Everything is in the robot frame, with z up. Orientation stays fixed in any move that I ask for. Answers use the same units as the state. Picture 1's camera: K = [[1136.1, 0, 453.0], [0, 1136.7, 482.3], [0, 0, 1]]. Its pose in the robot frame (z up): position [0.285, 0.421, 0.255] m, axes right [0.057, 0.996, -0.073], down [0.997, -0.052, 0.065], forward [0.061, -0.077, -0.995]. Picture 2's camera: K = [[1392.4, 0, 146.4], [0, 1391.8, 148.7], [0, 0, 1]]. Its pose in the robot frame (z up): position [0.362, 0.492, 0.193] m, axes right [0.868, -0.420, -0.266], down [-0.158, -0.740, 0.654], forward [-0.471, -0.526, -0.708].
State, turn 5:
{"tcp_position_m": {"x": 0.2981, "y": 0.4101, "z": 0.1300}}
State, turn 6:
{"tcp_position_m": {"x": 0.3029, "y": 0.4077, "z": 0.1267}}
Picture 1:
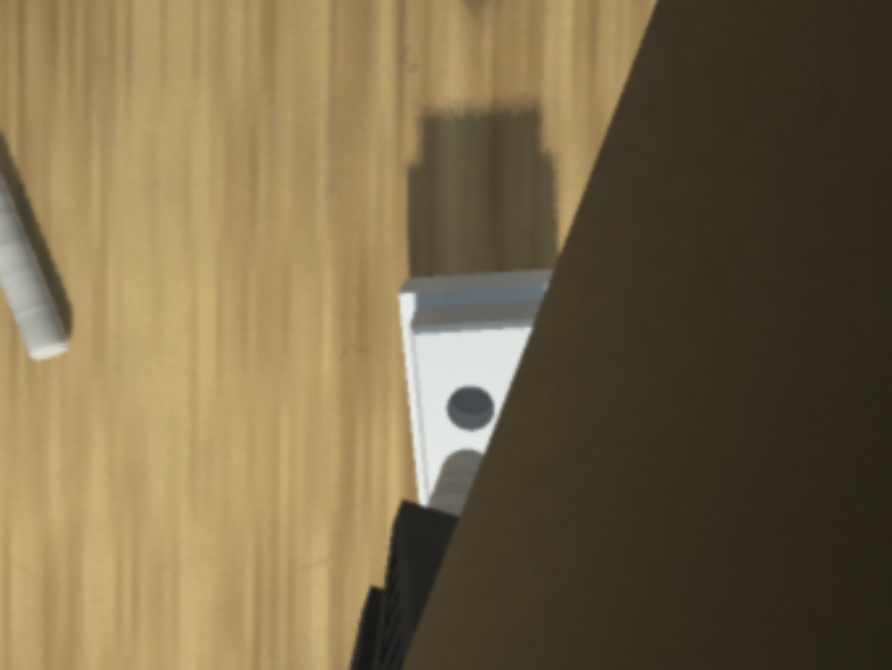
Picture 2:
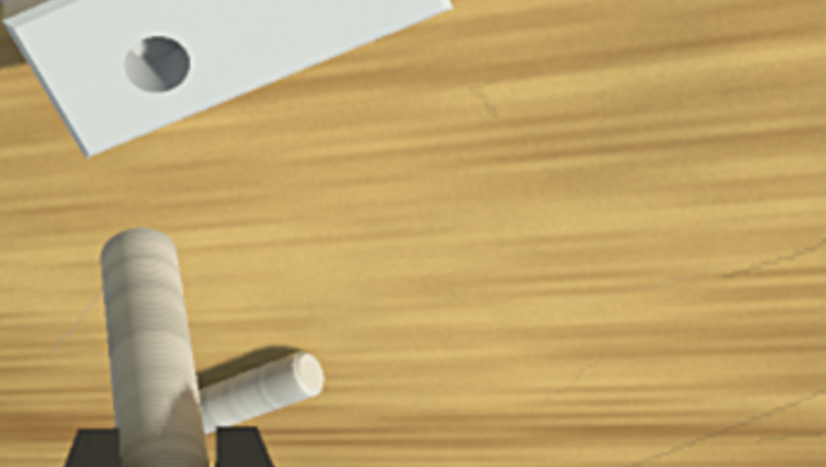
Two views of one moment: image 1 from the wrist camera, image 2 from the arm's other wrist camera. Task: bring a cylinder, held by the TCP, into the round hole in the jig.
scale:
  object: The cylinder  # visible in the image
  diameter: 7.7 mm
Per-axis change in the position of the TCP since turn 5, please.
{"x": 0.0048, "y": -0.0024, "z": -0.0033}
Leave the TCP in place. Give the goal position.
{"x": 0.3029, "y": 0.4077, "z": 0.1267}
